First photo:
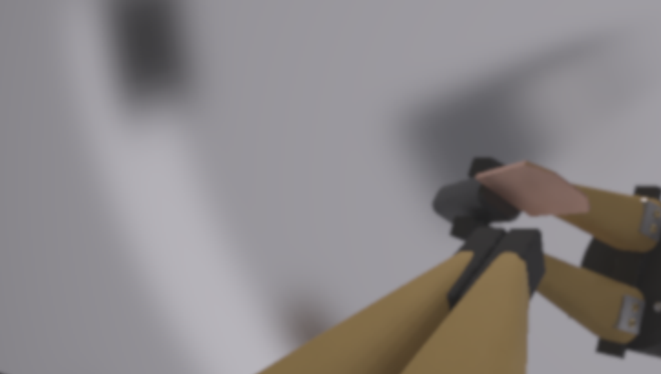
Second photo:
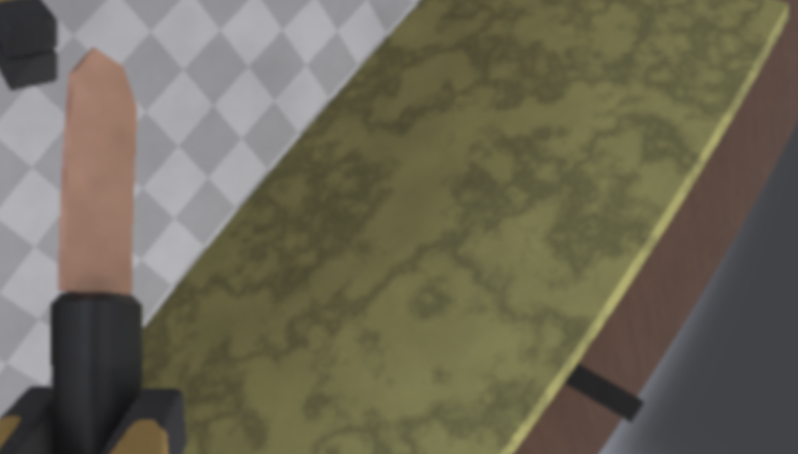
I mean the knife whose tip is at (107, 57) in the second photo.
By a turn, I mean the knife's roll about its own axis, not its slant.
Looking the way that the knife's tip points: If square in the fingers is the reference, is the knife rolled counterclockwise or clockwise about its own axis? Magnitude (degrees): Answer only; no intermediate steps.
13 degrees counterclockwise
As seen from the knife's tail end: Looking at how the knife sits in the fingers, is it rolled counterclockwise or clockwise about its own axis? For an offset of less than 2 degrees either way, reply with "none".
Counterclockwise
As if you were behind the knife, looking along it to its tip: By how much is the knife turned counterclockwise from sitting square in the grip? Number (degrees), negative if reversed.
13
